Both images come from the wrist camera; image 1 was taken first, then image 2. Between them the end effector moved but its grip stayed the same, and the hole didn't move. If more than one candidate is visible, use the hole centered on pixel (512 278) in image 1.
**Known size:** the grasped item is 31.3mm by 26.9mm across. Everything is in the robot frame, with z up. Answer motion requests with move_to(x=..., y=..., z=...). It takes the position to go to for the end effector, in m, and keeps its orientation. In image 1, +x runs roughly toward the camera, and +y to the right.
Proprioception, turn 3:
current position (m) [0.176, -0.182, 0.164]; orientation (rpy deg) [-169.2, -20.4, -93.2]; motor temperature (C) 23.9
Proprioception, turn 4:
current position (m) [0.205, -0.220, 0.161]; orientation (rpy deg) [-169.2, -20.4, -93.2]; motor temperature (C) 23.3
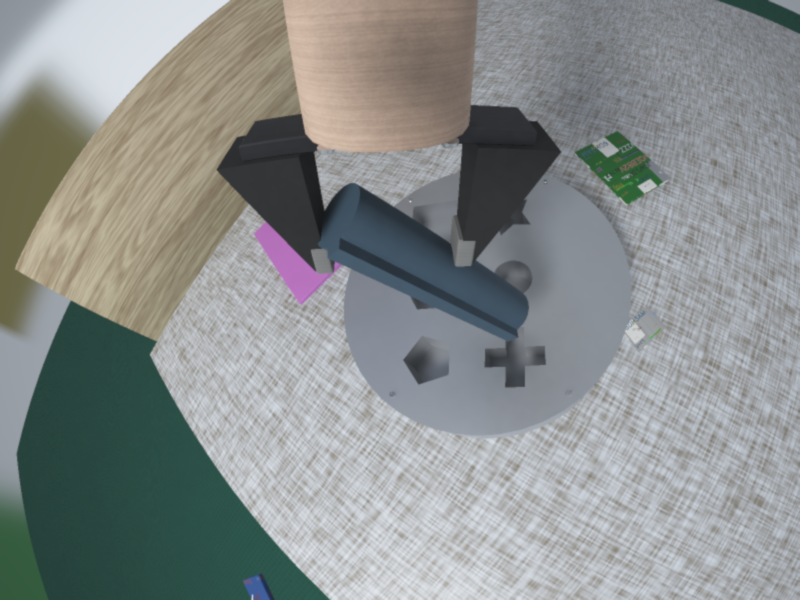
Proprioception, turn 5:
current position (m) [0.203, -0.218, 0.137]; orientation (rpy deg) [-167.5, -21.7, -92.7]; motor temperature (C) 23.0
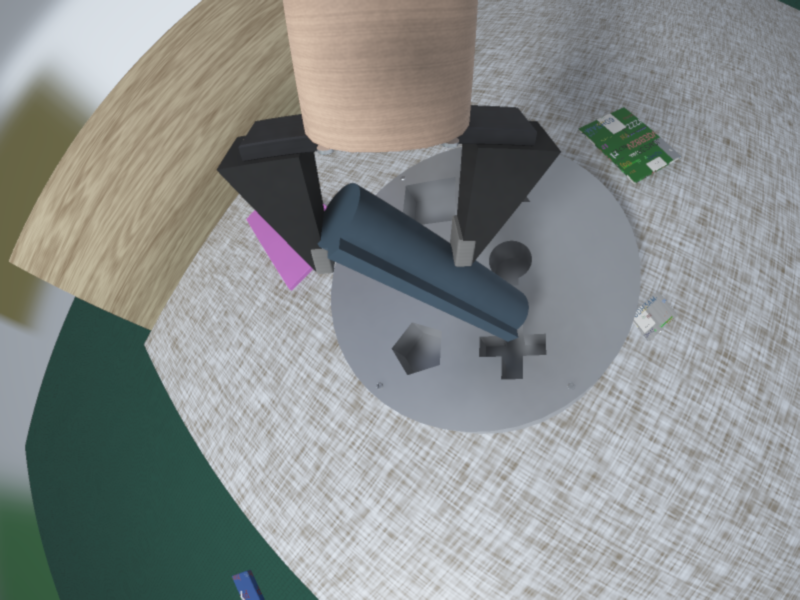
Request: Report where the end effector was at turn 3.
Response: [0.176, -0.182, 0.164]

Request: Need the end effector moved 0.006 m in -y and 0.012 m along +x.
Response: move_to(x=0.215, y=-0.224, z=0.137)
